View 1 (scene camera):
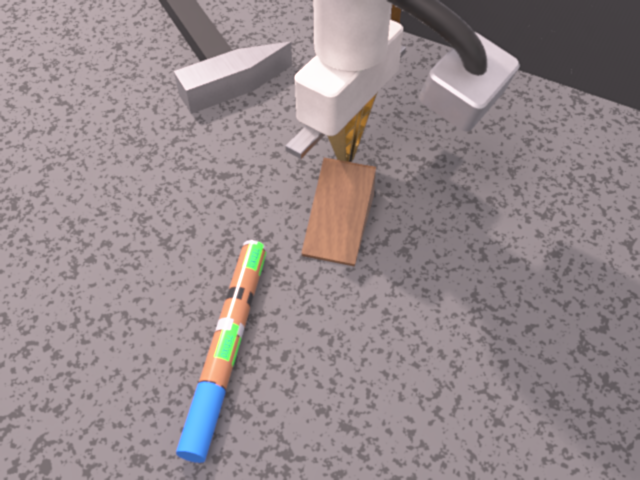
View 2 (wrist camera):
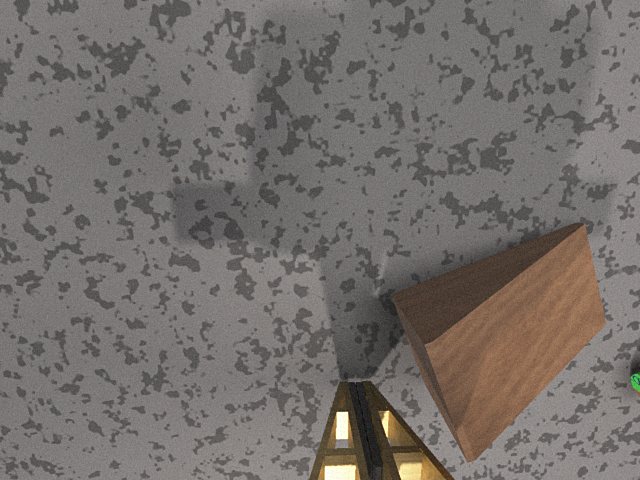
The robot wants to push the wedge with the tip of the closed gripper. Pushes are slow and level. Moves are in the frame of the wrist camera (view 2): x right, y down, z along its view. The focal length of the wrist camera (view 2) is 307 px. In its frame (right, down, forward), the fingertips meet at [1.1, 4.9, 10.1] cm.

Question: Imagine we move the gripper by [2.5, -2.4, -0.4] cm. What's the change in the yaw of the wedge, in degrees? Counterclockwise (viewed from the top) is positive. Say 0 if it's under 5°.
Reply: -17

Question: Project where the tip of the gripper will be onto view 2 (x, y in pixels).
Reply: [436, 319]
